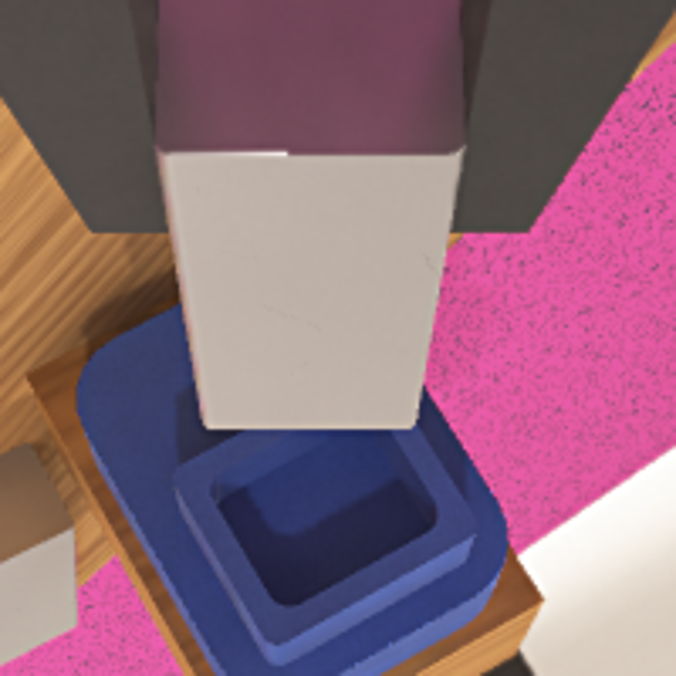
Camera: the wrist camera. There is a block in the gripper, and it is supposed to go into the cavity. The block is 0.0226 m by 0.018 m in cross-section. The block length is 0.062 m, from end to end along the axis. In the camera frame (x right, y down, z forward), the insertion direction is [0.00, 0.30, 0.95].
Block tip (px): [309, 349]
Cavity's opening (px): [324, 501]
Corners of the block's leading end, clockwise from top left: [204, 271], [413, 271], [416, 430], [201, 430]
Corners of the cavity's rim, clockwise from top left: [202, 481], [366, 391], [447, 521], [280, 615]
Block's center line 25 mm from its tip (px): [309, 252]
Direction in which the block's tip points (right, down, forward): [0.00, 0.30, 0.95]
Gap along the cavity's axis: 59.5 mm
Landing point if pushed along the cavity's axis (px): [309, 506]

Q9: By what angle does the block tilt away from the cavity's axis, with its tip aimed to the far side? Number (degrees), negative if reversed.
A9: 0

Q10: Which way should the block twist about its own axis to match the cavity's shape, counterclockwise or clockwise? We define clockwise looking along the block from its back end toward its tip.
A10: Counterclockwise

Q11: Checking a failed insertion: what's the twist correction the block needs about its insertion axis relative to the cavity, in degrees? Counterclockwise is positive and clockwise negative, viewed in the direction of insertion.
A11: 30°

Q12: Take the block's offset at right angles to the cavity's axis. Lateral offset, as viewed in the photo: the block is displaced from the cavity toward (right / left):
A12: Left

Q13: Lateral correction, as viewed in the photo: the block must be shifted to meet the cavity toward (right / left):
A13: Right

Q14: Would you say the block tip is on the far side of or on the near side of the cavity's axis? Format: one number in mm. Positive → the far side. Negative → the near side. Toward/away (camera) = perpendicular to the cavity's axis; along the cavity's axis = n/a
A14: -0.7
